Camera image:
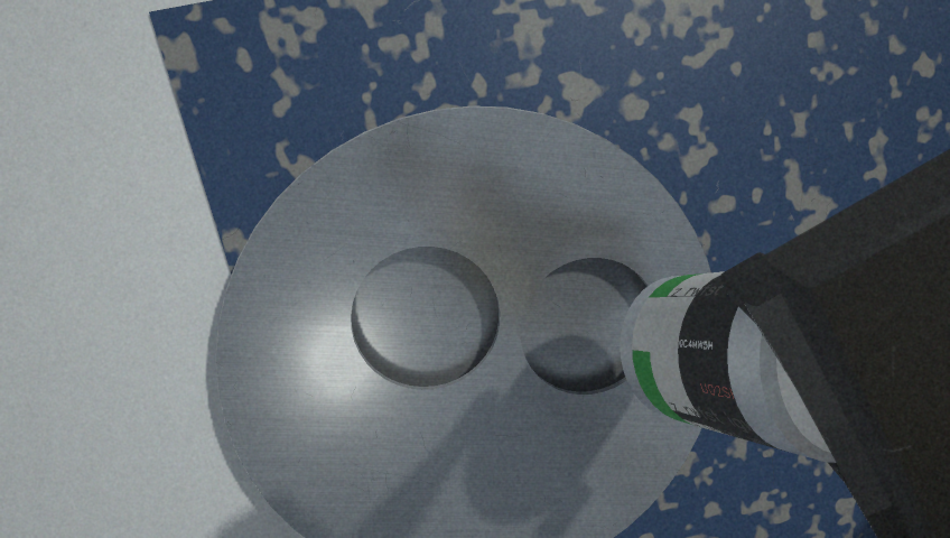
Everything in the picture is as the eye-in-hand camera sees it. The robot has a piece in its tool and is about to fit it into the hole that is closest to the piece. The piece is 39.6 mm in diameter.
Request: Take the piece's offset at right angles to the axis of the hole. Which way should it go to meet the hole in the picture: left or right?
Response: Left
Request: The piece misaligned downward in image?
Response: No
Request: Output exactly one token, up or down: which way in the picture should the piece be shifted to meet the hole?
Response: down
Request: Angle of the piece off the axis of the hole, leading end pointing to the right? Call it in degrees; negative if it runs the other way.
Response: -13
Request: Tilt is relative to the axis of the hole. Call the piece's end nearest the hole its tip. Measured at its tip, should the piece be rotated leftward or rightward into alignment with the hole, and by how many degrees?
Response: Rightward, 13°
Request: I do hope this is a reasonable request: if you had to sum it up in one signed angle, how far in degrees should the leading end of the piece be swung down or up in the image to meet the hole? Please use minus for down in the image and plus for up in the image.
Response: +15°
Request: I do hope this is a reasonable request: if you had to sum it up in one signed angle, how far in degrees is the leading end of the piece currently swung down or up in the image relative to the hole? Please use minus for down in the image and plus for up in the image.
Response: -15°
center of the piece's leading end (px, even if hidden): (675, 346)
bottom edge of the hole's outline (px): (587, 394)
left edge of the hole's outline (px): (520, 330)
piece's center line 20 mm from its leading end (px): (730, 351)
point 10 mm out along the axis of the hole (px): (600, 337)
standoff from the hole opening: 0.031 m
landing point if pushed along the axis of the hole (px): (631, 315)
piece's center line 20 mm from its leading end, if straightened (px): (714, 373)
